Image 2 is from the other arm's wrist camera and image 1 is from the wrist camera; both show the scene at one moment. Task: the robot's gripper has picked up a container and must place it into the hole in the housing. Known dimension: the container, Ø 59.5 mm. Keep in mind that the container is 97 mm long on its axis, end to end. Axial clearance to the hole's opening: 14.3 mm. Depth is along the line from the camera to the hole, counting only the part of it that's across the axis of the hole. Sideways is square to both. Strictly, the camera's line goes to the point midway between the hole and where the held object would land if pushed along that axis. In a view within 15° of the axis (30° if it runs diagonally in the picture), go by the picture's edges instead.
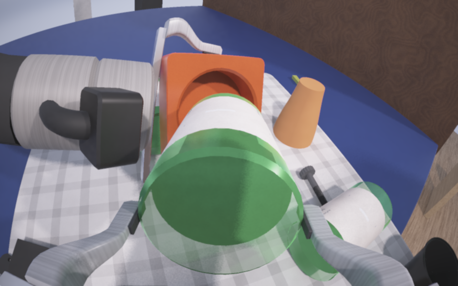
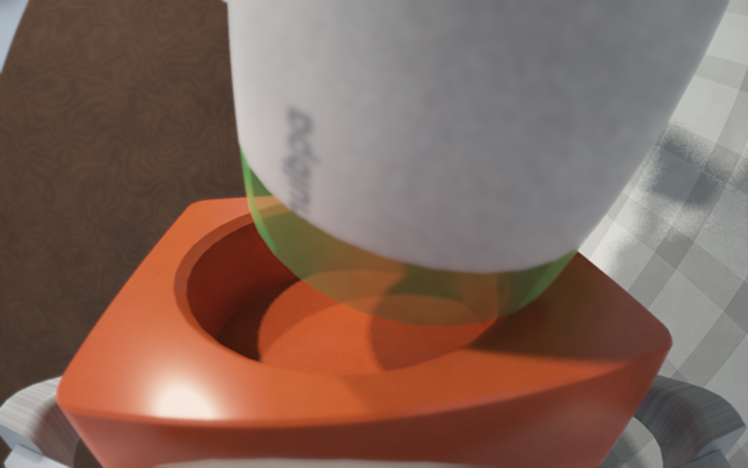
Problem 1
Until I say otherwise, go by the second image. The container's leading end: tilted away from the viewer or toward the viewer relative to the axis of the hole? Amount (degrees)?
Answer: away, 25°

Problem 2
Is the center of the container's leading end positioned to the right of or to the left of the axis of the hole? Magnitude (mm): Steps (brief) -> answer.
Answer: Leading end at [415, 181], hole at [347, 250]
Gap along the axis ≈ 14.3 mm
Pushed straight in, it lands at [412, 252]
Its miss has a component of 65.1 px to the right
Scale that way ≈ 5.09 px/mm
Offset = 65.1 / 5.09 = 12.8 mm
Final answer: right, 12.8 mm

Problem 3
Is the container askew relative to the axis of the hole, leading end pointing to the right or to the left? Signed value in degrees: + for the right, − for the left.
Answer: -8

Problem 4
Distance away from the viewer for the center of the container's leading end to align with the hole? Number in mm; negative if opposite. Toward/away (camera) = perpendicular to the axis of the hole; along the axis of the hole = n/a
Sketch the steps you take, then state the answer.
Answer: The second image: leading end at [415, 181], hole at [347, 250]
The first image: leading end at [224, 133], hole at [220, 112]
Let g be the gap along the axis, d the offset away from the second image's camera, and s the offset to the right in the second image
s ≈ 12.8 mm
In the second image it looks 11.9 mm out along the axis: 0.89 g + 0.44 d - 0.04 s = 11.9
In the first image it looks 8.8 mm out along the axis: 0.45 g + 0.86 d + 0.23 s = 8.8
Solving: g = 14.3 mm, d = -0.7 mm
Final answer: +0.7
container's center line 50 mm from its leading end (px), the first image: [222, 166]
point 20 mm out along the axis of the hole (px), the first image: [232, 118]
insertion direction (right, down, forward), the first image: [-0.45, -0.29, 0.85]
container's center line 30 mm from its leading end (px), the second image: [457, 23]
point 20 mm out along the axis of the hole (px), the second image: [344, 149]
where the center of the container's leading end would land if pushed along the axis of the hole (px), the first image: [216, 128]

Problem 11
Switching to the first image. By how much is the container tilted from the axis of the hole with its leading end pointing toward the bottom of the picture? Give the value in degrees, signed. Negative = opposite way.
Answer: -16
